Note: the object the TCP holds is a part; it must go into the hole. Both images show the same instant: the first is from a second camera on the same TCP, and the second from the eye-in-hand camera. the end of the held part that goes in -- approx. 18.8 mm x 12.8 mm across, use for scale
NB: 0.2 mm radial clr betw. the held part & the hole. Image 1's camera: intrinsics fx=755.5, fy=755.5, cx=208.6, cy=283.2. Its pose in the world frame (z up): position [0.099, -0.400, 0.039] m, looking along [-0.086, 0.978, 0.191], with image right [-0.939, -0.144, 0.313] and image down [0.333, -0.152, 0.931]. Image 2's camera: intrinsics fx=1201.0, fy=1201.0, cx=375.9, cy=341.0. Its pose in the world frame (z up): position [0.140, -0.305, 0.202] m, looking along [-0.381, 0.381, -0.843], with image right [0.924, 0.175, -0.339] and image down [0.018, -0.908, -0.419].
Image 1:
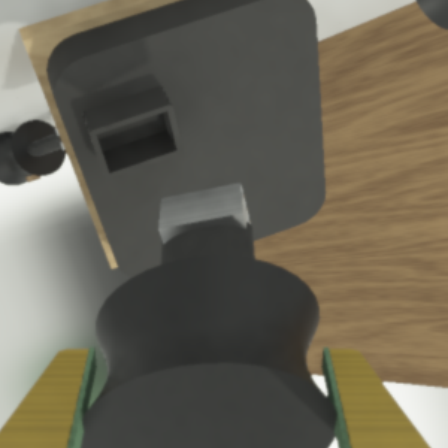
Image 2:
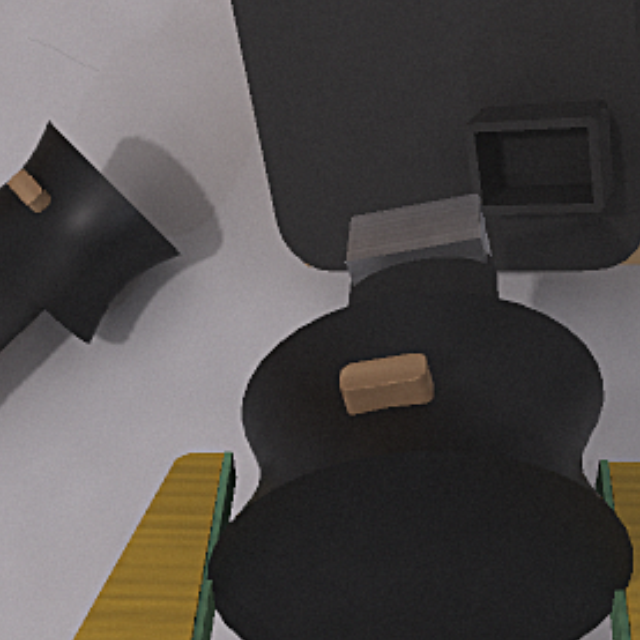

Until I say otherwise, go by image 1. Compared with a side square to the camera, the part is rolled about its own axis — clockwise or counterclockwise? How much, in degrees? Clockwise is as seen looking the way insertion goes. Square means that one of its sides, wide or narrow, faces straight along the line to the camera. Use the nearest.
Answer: Counterclockwise, 13 degrees
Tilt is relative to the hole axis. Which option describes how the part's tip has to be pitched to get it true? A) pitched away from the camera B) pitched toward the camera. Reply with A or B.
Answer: B
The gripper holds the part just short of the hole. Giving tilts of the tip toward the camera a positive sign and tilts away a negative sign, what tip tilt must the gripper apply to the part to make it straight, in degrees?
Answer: +13°
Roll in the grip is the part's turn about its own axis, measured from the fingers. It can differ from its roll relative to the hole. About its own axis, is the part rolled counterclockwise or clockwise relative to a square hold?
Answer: Counterclockwise
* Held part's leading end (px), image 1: (207, 211)
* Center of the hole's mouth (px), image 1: (137, 142)
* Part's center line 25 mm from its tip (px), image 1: (206, 278)
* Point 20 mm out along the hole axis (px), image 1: (158, 189)
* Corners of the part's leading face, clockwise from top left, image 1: (163, 197), (239, 182), (249, 225), (176, 238)
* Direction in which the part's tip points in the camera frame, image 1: [0.00, -0.64, 0.77]
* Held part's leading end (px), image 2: (423, 239)
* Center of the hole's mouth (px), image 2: (533, 167)
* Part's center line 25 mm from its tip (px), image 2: (421, 339)
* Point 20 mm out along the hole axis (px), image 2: (502, 211)
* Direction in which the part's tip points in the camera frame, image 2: [0.04, -0.59, 0.81]
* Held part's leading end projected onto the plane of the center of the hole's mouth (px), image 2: (483, 167)
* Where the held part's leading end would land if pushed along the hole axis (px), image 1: (169, 133)
